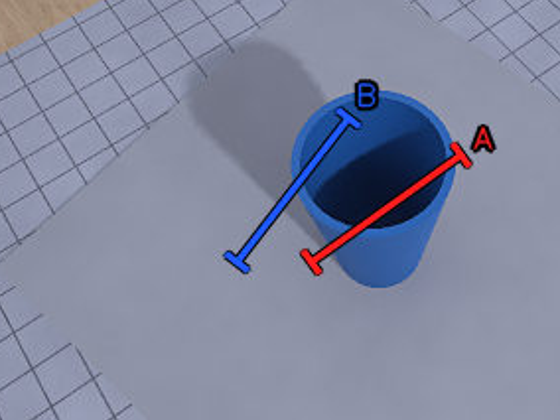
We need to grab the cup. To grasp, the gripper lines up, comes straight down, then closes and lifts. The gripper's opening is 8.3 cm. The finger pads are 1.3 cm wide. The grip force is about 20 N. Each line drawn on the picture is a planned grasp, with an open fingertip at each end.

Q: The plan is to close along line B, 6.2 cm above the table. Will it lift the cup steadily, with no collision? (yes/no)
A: no
